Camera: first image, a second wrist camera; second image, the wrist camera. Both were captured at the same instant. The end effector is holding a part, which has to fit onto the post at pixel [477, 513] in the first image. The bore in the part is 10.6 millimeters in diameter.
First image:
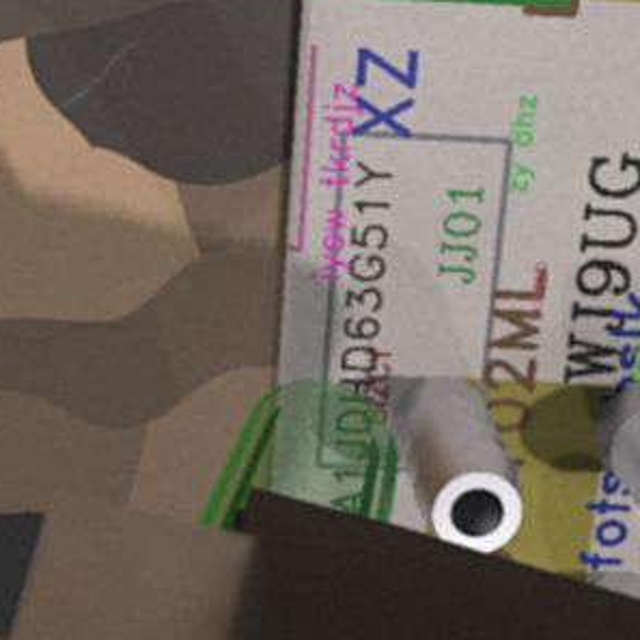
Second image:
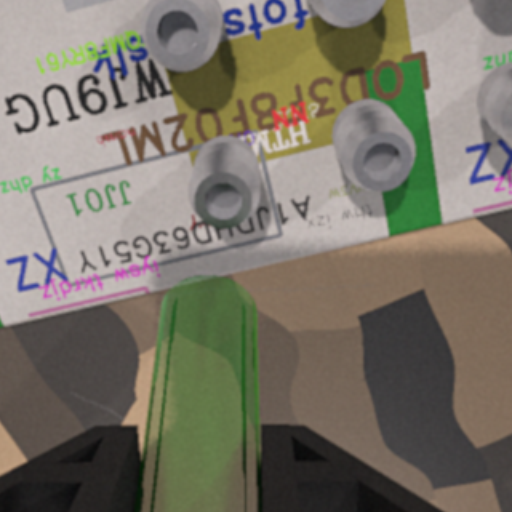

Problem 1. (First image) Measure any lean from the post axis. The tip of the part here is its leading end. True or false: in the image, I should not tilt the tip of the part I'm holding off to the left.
False
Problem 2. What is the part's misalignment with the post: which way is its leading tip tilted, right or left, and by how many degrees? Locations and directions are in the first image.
Right, 11 degrees
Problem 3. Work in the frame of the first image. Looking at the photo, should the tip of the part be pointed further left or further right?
It should be pointed further left.
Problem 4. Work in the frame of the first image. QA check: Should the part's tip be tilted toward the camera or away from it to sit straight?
The tip should be tilted 7° toward the camera.
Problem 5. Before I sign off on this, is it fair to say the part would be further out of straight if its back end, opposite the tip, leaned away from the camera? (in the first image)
No
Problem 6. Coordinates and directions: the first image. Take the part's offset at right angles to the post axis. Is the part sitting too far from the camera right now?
No
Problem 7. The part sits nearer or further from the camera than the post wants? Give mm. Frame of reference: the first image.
Nearer, 10.8 mm.
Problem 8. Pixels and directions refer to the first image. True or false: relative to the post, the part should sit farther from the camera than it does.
True
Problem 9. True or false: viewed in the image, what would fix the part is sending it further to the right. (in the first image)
True
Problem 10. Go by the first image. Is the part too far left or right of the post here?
left
